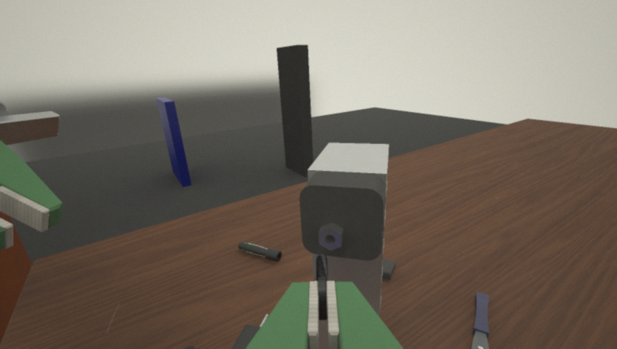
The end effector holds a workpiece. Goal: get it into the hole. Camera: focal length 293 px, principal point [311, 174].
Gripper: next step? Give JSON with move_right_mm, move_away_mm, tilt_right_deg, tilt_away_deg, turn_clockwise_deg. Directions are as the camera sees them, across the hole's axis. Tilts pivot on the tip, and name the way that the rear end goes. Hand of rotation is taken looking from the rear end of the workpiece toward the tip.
{"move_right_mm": 0.5, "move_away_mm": -2.8, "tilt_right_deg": -11, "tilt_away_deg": 11, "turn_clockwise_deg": 0}
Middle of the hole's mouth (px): [330, 239]
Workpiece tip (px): [321, 258]
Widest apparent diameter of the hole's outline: 11 px
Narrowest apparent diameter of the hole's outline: 9 px
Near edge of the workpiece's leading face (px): [323, 254]
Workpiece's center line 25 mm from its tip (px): [322, 305]
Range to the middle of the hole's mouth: 11.6 cm
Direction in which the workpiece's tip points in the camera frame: [0.02, -0.25, 0.97]
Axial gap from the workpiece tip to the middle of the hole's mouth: 9 mm
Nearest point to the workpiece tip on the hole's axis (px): [325, 253]
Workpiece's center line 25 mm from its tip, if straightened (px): [302, 312]
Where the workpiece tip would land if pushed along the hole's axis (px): [326, 244]
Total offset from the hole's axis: 3 mm
